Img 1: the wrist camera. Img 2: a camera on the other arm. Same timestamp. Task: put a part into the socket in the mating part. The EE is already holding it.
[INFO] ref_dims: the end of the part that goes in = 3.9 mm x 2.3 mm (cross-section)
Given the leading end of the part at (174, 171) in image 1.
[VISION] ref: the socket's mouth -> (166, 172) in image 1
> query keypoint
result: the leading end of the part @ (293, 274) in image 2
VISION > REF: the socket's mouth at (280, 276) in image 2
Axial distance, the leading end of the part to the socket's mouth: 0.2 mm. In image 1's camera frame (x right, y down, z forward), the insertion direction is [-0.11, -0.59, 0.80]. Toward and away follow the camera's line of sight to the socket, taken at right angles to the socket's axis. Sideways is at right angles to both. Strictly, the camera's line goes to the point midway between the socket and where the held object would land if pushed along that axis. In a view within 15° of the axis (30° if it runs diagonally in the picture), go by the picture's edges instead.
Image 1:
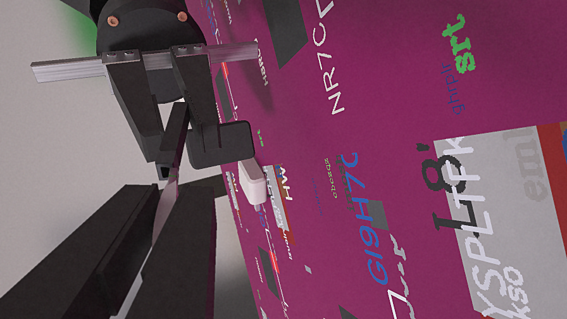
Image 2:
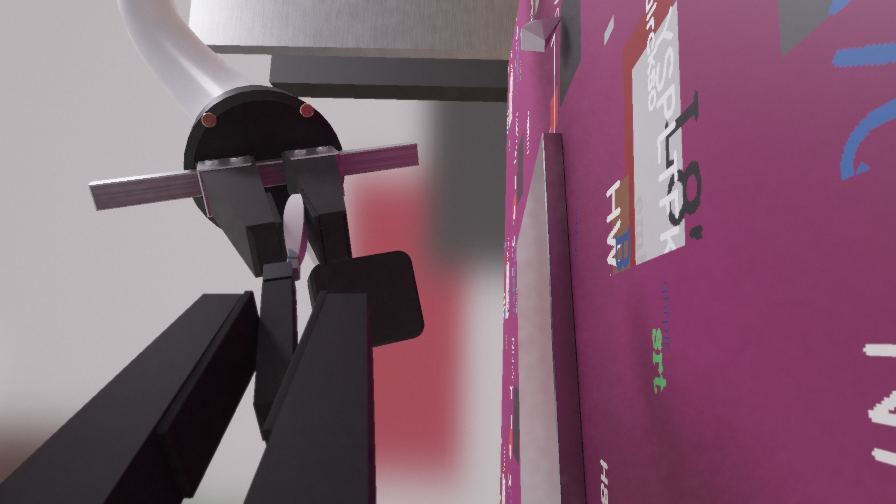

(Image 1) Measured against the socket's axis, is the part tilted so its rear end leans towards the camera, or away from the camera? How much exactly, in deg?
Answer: away, 1.3°
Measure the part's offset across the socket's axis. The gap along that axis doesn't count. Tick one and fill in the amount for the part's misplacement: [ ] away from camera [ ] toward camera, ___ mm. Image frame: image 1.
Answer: Toward camera, 1 mm
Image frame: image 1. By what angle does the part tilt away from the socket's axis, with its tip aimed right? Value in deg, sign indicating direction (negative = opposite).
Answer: -2.8
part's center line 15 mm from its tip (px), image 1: (169, 207)
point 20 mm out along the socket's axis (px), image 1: (153, 220)
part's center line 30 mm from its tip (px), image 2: (296, 211)
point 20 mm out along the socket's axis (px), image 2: (281, 234)
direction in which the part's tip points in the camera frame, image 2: [0.22, 0.51, -0.83]
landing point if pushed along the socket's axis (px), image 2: (293, 275)
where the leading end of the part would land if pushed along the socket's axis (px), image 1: (174, 171)
